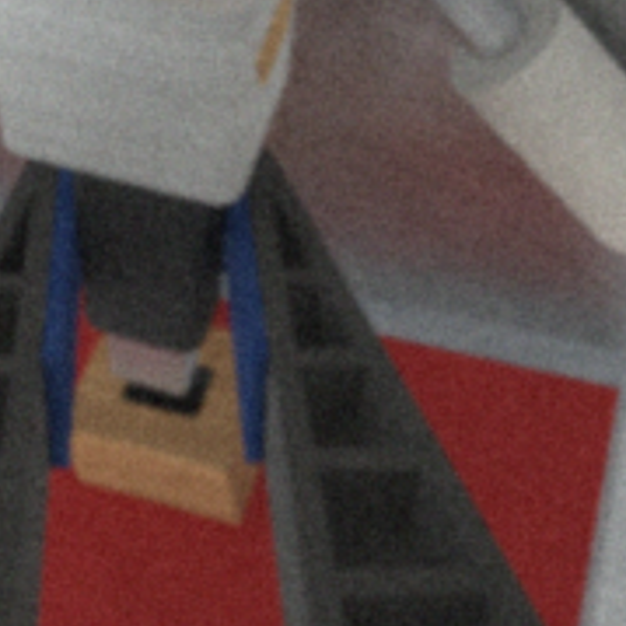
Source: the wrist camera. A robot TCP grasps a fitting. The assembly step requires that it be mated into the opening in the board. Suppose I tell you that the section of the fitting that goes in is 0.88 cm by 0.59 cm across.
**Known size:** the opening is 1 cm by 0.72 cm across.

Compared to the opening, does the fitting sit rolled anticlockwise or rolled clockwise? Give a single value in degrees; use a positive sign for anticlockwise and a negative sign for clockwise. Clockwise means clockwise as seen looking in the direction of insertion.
+2

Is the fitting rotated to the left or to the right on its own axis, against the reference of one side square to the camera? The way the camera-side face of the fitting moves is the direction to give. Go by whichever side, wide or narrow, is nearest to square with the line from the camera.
Left

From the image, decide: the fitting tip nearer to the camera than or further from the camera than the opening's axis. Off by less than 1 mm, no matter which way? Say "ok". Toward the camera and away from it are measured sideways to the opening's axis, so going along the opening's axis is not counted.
Nearer

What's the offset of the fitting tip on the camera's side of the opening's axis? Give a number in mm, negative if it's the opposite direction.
+2

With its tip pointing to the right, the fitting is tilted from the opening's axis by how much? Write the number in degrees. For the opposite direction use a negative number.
-8

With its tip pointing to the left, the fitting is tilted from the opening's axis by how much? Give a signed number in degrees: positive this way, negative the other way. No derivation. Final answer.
+8

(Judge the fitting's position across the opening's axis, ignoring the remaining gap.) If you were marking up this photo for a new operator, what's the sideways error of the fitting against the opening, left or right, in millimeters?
Left, 1 mm

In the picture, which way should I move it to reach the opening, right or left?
right

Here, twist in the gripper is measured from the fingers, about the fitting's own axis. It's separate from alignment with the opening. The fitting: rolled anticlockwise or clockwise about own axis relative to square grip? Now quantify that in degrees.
Clockwise, 20°

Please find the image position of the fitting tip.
(155,364)

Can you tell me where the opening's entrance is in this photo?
(168,384)

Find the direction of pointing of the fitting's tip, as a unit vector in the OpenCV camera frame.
[0.00, 0.65, 0.76]

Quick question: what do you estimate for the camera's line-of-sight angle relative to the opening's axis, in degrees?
31°

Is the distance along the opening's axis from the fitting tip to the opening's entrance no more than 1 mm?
No

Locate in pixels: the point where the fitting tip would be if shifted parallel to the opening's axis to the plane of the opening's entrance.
(166,400)

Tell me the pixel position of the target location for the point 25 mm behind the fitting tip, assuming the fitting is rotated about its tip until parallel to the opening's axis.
(115,231)
